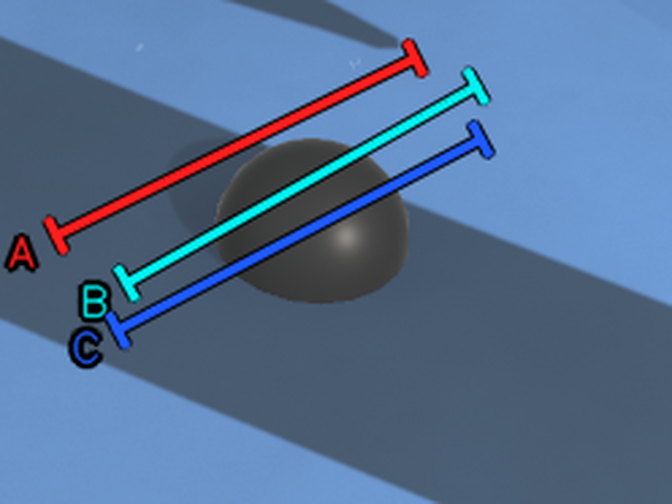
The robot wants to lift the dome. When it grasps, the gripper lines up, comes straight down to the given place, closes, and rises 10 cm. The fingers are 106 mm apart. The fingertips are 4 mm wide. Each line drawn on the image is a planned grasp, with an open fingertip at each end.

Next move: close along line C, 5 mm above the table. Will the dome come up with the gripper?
Yes
